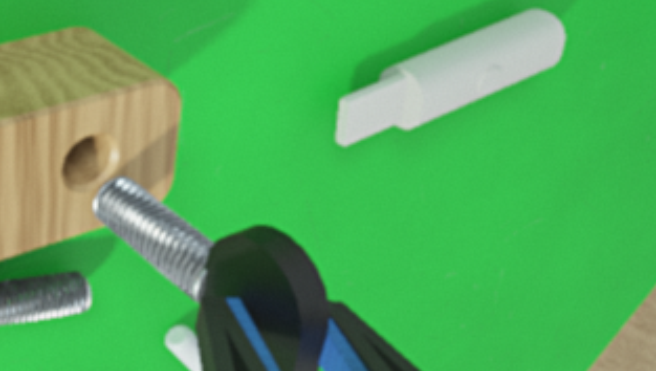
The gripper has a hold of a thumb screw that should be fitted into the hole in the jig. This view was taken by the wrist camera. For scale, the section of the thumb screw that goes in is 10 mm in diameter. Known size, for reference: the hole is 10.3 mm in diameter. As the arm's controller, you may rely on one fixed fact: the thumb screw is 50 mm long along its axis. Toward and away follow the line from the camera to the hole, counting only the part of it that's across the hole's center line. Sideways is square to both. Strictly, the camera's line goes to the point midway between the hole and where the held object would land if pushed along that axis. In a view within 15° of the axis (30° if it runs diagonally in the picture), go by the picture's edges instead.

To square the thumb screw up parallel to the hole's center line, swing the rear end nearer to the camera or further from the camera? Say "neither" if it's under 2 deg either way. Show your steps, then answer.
Tip at (113, 198)
50 mm back along its center line: (309, 356)
If it were straight, that would be at (300, 359)
The difference has a component of 4.5 px further from the camera
At about 3.5 px/mm, that's 4.5 / 3.5 = 1.3 mm
Its rear end leans asin(1.3 / 50) = 1° that way, so its tip points nearer to the camera
Answer: neither
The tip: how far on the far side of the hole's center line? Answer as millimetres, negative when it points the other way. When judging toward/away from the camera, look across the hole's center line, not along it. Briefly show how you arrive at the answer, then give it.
Tip at (113, 198), hole at (90, 162)
Gap along the axis ≈ 0.3 mm
Pushed straight in, it lands at (112, 197)
Its miss has a component of 39.6 px further from the camera
Scale that way ≈ 3.77 px/mm
Offset = 39.6 / 3.77 = 10.5 mm
Answer: +10.5
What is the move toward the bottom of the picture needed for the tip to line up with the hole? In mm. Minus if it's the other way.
-2.2
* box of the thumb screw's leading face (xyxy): [92, 175, 134, 220]
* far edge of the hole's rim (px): (105, 175)
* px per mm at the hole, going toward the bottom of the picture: 5.5
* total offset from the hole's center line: 10.7 mm
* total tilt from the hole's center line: 2 deg
